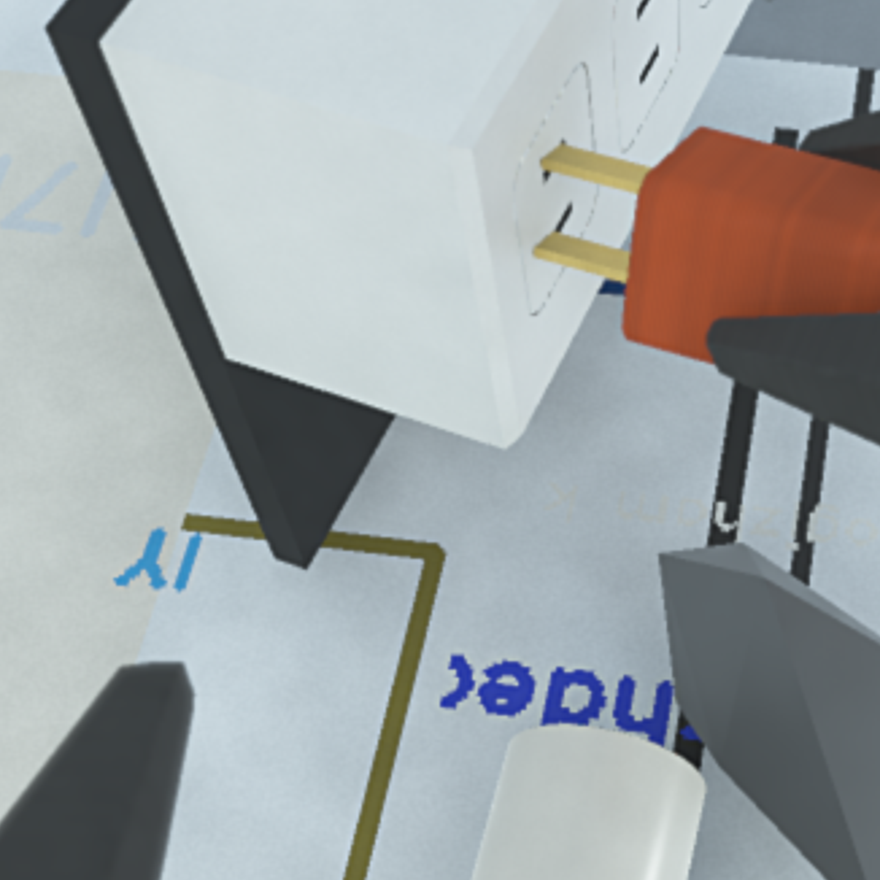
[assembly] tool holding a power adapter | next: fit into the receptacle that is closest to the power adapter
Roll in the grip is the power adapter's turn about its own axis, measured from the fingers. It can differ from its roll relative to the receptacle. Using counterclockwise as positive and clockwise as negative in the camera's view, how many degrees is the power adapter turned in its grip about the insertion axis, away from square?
-27°
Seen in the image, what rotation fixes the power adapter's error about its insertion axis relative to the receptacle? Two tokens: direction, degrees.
anticlockwise 27
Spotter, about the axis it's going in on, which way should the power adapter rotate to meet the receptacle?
Counterclockwise
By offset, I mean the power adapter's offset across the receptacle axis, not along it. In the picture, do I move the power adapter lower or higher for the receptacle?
Move it higher in the picture.
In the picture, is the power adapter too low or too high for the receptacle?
It's too low in the picture.
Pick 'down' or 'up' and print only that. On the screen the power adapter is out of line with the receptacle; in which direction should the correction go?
up
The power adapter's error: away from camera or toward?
Toward the camera.
